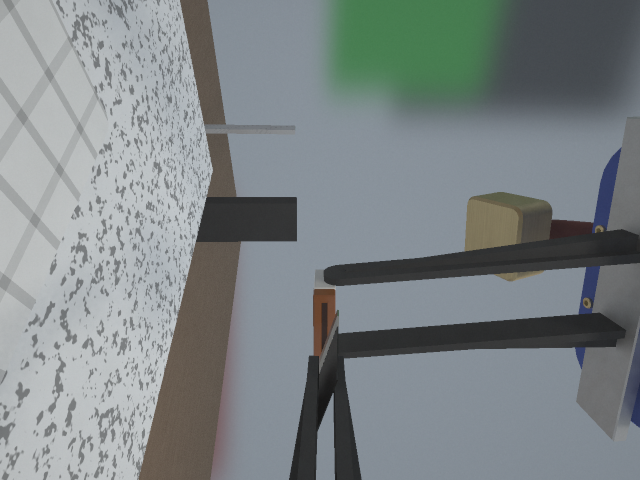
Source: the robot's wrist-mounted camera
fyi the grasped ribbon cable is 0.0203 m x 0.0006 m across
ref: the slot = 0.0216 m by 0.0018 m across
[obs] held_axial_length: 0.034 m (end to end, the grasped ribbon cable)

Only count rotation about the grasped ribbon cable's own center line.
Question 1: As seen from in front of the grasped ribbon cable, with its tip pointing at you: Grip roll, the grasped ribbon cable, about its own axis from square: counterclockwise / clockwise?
counterclockwise
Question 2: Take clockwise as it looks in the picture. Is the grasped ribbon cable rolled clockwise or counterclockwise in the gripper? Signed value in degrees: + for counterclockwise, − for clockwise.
-17
